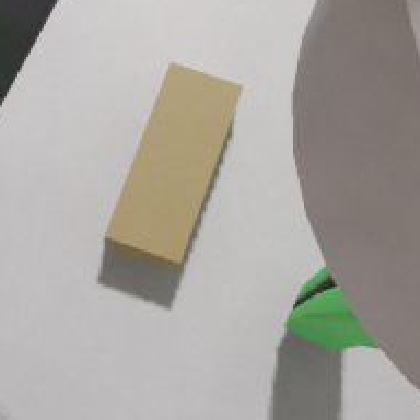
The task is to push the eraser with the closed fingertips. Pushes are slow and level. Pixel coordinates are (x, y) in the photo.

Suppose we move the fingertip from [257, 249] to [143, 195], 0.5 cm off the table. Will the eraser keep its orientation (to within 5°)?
No.
